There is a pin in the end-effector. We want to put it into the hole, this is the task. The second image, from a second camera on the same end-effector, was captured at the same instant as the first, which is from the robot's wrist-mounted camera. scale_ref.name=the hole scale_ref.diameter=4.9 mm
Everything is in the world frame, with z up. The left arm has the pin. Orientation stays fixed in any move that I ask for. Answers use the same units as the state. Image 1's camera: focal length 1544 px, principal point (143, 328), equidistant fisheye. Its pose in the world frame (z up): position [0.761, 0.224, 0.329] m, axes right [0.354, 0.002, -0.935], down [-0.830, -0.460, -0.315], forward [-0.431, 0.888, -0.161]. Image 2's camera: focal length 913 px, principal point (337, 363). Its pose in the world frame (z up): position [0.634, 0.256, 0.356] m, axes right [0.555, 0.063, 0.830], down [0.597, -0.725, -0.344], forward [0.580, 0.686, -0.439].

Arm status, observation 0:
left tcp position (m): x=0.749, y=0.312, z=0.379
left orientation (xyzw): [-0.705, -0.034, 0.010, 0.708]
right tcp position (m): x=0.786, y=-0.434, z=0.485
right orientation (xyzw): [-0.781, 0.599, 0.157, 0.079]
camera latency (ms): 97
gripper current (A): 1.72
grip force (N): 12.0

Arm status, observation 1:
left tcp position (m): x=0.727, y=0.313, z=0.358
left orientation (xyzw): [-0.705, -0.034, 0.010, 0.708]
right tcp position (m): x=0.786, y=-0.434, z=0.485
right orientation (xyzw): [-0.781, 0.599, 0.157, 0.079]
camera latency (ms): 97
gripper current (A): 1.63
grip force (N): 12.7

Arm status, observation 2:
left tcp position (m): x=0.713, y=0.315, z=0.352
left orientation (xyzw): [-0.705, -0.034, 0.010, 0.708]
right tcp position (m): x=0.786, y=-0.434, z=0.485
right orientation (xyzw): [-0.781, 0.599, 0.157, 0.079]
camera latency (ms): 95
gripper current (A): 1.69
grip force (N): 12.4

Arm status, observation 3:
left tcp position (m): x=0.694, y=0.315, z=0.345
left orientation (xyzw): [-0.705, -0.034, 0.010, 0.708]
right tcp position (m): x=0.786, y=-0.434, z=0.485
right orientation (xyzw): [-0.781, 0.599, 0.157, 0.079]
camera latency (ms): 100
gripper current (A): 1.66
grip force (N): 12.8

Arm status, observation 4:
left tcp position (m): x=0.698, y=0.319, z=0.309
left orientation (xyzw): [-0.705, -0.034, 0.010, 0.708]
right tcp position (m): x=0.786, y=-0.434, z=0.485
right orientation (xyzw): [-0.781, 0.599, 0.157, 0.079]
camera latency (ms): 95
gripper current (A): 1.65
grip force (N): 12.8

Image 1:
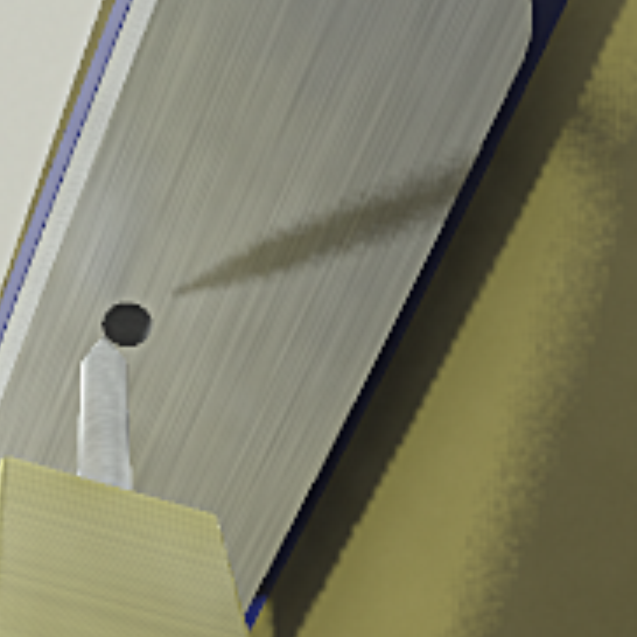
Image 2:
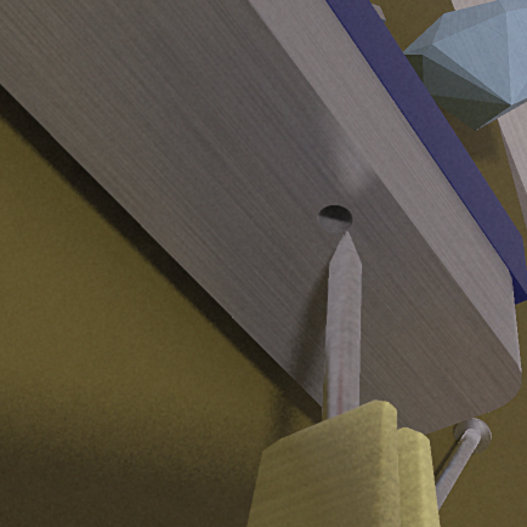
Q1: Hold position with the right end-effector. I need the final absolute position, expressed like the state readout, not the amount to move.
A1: x=0.786, y=-0.434, z=0.485
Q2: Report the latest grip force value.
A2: 12.8 N
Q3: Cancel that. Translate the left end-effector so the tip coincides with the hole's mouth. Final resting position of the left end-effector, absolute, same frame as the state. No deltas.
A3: x=0.698, y=0.324, z=0.307
